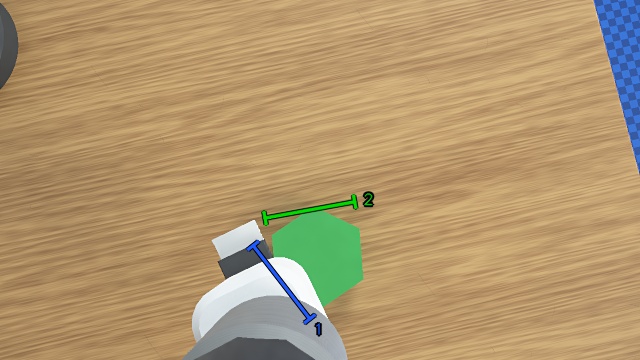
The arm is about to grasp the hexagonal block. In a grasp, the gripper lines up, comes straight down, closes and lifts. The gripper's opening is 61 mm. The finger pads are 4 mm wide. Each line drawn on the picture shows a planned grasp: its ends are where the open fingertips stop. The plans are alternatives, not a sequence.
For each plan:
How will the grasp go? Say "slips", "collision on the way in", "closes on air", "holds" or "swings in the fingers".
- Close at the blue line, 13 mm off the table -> slips
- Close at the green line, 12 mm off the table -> slips
